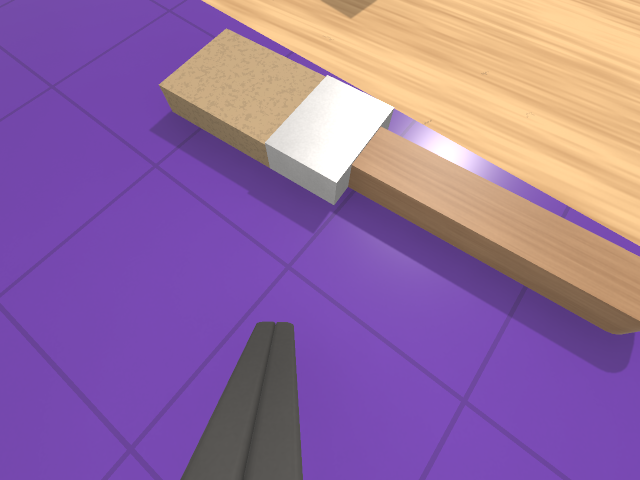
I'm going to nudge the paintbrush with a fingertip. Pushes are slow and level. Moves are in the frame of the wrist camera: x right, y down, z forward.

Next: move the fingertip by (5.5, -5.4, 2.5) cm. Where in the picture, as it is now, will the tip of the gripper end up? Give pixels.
(455, 146)

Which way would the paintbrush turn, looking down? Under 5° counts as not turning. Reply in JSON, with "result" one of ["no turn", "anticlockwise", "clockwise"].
{"result": "anticlockwise"}
